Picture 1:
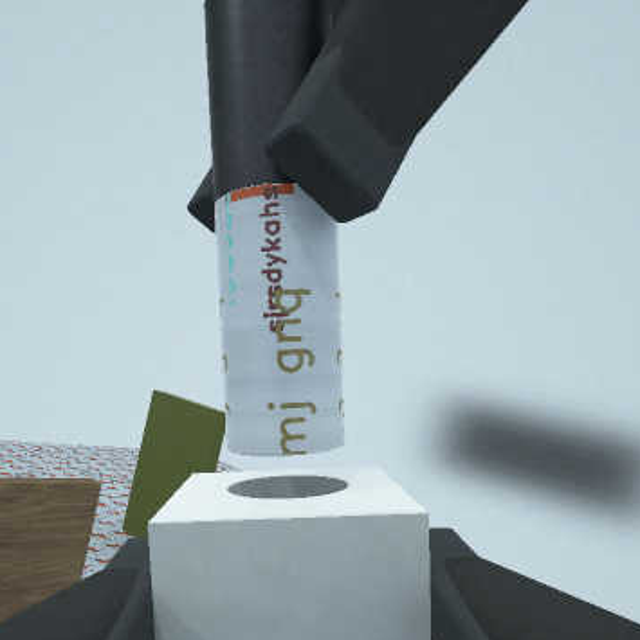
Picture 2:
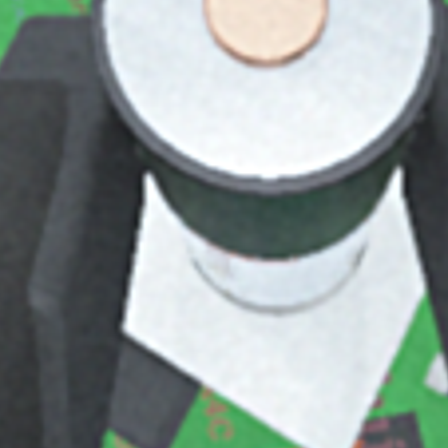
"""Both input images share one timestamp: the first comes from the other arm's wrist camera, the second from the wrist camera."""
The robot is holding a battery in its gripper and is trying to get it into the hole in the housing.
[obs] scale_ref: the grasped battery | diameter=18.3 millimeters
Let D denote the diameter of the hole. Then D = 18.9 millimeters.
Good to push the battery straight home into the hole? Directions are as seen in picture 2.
Yes. It's lined up and straight, so push it straight in.
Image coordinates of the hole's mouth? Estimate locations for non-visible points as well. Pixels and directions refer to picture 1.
(287, 485)
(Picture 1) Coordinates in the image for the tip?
(285, 448)
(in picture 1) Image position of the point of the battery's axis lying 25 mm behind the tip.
(278, 284)
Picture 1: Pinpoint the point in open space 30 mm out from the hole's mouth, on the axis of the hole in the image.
(279, 291)
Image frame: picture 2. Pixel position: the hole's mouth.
(275, 214)
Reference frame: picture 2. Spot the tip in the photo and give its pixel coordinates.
(273, 204)
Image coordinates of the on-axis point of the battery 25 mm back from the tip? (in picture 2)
(271, 155)
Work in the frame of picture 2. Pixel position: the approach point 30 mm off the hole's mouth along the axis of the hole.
(273, 159)
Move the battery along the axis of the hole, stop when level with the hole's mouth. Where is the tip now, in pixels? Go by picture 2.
(273, 213)
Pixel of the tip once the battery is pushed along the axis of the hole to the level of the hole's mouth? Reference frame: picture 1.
(287, 486)
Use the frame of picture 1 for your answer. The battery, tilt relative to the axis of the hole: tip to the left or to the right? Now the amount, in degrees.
0°
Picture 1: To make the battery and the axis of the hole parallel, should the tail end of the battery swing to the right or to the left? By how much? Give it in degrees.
0°
